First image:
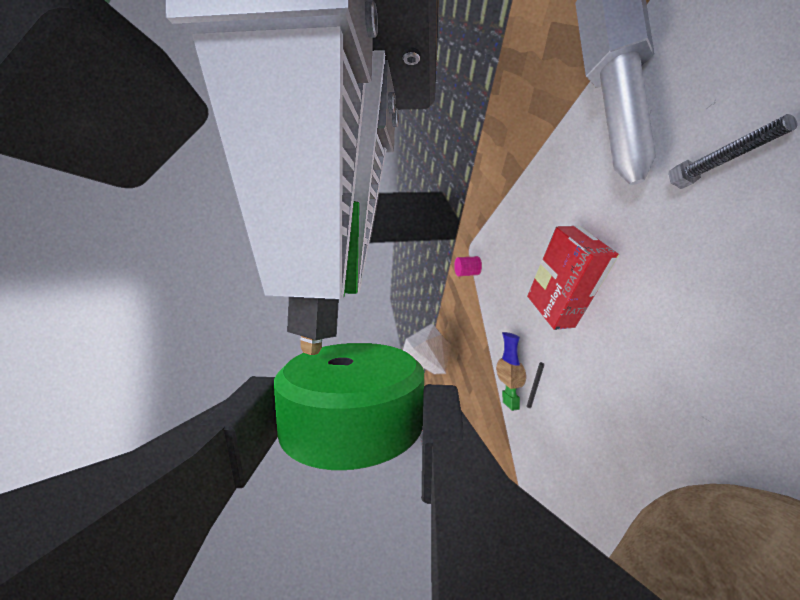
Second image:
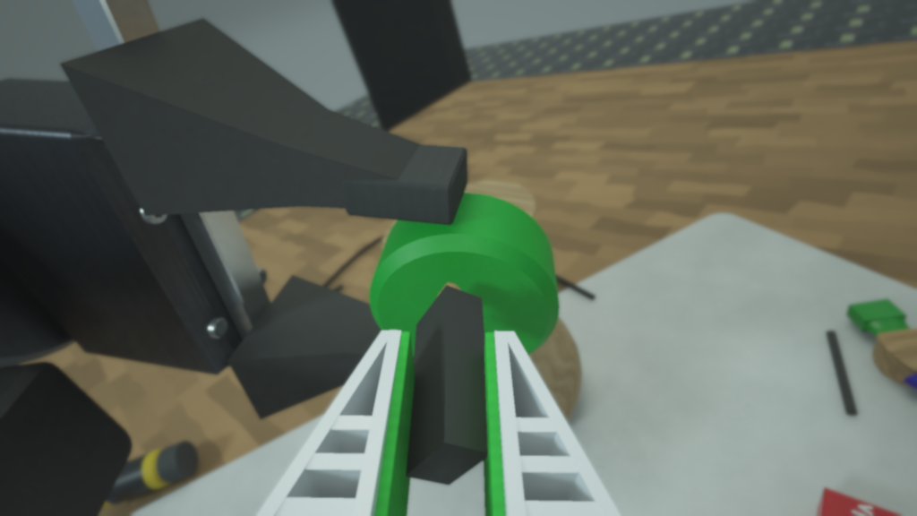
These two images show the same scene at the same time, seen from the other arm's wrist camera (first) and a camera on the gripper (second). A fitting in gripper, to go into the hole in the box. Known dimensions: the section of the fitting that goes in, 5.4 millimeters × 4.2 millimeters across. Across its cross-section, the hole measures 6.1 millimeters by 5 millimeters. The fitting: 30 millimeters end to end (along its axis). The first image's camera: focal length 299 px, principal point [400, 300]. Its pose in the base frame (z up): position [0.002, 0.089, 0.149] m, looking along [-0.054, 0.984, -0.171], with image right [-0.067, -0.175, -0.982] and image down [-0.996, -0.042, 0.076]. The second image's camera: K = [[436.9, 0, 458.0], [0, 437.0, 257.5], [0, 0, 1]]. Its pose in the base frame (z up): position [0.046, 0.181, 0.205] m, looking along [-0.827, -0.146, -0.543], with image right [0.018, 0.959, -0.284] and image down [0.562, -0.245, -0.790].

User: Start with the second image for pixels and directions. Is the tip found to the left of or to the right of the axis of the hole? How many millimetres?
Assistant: left, 3.1 mm
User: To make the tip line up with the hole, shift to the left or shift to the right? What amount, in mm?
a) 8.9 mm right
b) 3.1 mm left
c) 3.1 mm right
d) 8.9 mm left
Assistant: c
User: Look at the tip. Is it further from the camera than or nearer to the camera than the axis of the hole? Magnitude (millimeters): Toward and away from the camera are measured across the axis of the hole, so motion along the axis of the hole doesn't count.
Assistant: nearer, 6.8 mm
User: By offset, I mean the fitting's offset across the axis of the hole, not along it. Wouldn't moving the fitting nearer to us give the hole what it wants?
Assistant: No
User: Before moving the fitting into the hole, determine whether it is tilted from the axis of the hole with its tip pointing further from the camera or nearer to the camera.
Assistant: nearer
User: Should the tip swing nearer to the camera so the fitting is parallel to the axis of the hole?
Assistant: no
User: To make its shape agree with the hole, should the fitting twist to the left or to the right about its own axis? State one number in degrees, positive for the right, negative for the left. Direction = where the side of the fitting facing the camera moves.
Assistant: -30.2
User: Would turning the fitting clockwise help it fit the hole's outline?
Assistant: No.
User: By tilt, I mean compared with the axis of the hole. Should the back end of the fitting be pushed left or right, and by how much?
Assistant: Left, 6.1°
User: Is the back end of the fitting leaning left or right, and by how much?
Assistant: Right, 6.1°
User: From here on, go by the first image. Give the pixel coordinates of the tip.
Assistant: [310, 352]
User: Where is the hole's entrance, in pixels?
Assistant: [340, 361]
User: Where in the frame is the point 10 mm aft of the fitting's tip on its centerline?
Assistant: [312, 314]
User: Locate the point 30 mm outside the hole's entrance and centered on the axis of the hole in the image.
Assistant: [337, 245]
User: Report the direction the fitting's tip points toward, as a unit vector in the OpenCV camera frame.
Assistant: [-0.08, 0.99, 0.08]
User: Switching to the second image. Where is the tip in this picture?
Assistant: [448, 290]
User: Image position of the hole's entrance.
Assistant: [462, 307]
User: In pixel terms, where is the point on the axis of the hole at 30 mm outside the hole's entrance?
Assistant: [445, 463]
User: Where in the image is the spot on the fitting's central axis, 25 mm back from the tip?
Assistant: [447, 427]
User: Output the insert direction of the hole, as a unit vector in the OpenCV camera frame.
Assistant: [0.09, -0.63, 0.77]
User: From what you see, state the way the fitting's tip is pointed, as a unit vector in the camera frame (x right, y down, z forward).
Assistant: [-0.01, -0.68, 0.73]
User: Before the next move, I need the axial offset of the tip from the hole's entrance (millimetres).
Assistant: 3.0 mm
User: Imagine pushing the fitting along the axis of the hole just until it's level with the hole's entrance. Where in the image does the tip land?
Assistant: [450, 279]
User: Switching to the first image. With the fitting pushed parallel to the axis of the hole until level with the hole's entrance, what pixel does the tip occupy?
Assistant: [311, 364]
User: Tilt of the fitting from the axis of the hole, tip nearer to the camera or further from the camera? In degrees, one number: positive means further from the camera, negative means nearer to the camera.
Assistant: -4.1
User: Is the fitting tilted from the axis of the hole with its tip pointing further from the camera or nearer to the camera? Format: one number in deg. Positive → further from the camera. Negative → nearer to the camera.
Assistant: -4.1
